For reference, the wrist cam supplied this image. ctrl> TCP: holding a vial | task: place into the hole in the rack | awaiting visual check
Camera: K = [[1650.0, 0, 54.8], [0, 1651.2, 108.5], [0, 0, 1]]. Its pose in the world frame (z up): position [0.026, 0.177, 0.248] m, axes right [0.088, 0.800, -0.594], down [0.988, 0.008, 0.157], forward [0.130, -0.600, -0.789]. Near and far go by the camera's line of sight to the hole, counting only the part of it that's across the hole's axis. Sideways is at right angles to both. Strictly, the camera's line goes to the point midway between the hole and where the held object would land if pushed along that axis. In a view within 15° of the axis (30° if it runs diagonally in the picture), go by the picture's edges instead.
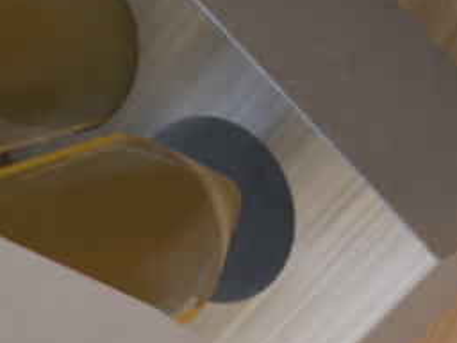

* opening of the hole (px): (210, 210)
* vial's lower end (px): (220, 198)
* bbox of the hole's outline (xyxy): [130, 116, 295, 303]
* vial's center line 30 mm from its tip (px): (104, 247)
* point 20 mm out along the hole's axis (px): (132, 241)
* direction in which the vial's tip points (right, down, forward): [0.56, -0.16, 0.81]
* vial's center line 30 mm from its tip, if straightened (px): (96, 246)
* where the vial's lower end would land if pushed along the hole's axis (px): (235, 192)
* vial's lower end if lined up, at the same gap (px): (195, 216)
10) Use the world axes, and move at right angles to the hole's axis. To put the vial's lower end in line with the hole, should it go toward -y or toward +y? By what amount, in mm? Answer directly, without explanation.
-y, 4.3 mm
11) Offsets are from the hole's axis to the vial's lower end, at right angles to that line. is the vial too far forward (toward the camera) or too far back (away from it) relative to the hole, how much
too far forward, 5.0 mm
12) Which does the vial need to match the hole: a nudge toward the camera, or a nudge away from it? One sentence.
It needs a nudge away from the camera.
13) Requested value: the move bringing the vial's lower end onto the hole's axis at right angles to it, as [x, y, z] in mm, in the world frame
[2.7, -4.3, 0.0]
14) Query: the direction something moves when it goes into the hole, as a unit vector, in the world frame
[0.00, 0.00, -1.00]
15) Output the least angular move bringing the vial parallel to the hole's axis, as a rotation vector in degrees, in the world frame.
[2, 0, 0]
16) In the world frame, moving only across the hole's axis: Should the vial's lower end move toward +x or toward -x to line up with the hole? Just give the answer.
+x
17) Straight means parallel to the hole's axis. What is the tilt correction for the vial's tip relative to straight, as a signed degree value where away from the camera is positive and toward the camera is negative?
-2°
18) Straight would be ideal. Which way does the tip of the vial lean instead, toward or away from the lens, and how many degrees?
Away from the lens, 2°
